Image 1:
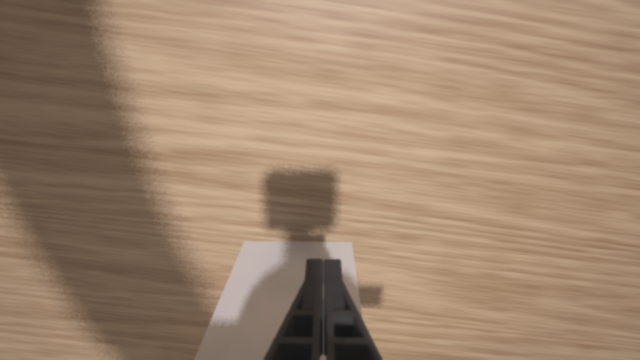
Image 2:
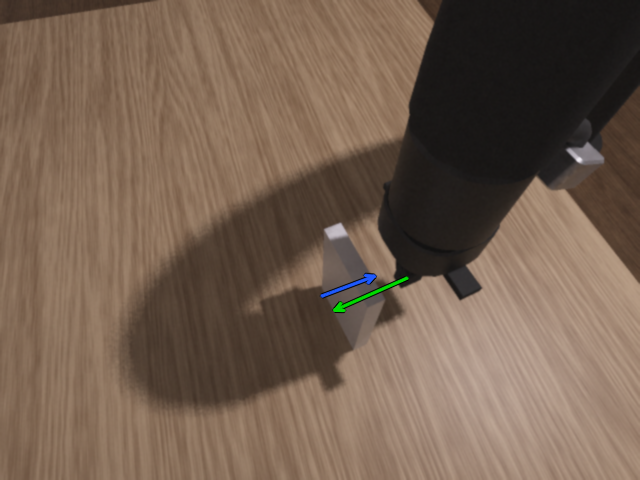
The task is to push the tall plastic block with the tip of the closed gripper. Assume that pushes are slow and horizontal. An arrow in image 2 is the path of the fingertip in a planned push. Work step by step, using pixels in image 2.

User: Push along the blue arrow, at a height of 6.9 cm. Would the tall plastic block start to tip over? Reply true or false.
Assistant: Center of mass: (347, 292)
Path: (322, 295) to (374, 276)
The push is 6.9 cm up, and the edge of the base is 0.7 cm past the center of mass.
Tipping takes table friction over about 0.1, and most tables have more.
Answer: true
